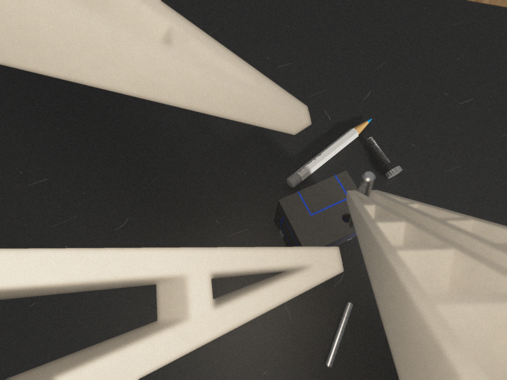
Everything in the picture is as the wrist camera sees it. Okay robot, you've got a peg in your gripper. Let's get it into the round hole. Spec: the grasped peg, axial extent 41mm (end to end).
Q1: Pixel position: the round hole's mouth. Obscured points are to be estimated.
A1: (346, 217)
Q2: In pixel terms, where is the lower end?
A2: (353, 225)
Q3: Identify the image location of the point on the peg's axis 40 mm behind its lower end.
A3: (368, 176)
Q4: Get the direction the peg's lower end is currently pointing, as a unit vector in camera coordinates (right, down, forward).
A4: [0.11, 0.58, 0.81]
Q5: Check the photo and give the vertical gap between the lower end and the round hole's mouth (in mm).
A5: 20 mm
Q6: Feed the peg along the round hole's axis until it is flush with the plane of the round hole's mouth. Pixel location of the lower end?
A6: (342, 234)
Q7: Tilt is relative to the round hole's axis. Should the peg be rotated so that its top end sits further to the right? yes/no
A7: yes
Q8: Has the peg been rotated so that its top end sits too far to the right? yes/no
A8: no
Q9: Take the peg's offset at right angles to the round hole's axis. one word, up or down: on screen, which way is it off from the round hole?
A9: down
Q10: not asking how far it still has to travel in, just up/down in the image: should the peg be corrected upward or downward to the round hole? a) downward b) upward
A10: b
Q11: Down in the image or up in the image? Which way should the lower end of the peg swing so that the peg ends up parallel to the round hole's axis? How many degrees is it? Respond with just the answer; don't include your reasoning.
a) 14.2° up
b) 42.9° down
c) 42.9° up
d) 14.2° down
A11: a
